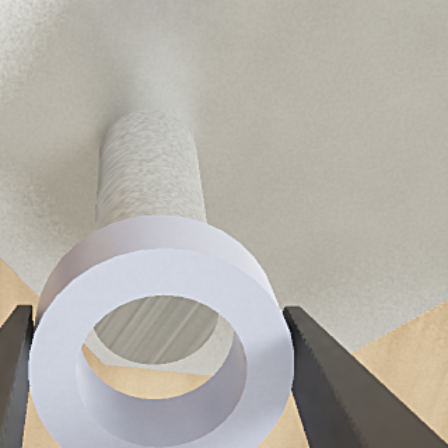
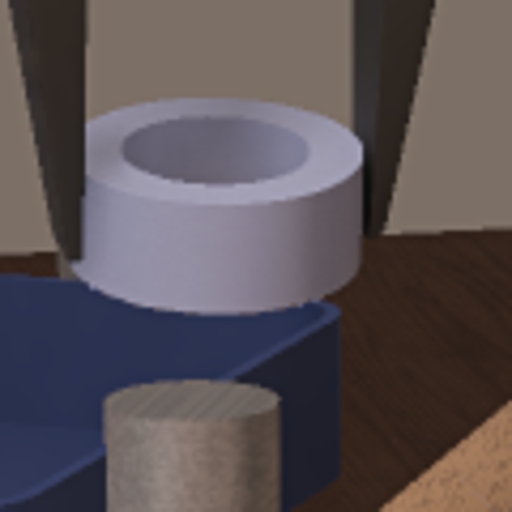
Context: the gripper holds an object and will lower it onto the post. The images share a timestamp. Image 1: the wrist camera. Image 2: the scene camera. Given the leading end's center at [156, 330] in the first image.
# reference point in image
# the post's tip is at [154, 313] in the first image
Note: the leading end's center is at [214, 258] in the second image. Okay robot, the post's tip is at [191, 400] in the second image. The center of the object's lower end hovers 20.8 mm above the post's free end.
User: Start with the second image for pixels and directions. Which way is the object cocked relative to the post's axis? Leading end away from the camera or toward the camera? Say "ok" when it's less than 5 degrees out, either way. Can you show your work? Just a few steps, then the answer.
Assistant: If it were straight, the object would be seen about 78° from end-on
It's seen about 68° from end-on
Its tail end leans 78 - 68 = 10° toward the camera, so its leading end points away from the camera
Final answer: away
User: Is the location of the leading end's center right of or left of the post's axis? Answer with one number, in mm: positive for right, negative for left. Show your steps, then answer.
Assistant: Leading end at [214, 258], post at [191, 400]
Gap along the axis ≈ 20.8 mm
Pushed straight on, it lands at [217, 418]
Its miss has a component of 25.2 px right
Scale that way ≈ 7.69 px/mm
Offset = 25.2 / 7.69 = 3.3 mm
Final answer: 3.3
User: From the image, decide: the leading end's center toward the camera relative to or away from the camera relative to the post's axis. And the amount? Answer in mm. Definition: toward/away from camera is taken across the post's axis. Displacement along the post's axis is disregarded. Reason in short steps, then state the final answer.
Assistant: The second image: leading end at [214, 258], post at [191, 400]
The first image: leading end at [156, 330], post at [154, 313]
Let g be the gap along the axis, d the offset away from the second image's camera, and s the offset to the right in the second image
s ≈ 3.3 mm
In the second image it looks 17.8 mm out along the axis: 0.97 g + 0.23 d = 17.8
In the first image it looks 2.6 mm out along the axis: 0.56 g + 0.79 d - 0.26 s = 2.6
Solving: g = 20.8 mm, d = -10.4 mm
Final answer: toward, 10.4 mm
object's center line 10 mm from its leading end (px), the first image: [159, 359]
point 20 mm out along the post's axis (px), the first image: [157, 382]
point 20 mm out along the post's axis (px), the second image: [188, 248]
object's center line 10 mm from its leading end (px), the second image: [215, 184]
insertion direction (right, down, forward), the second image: [0.01, 0.93, 0.38]
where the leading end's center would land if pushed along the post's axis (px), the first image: [153, 261]
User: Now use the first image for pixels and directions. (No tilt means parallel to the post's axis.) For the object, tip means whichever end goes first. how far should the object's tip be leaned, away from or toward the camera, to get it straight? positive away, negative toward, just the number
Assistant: -10°
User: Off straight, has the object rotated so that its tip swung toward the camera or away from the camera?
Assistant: Away from the camera
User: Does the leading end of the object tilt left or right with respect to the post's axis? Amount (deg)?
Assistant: left, 2 degrees
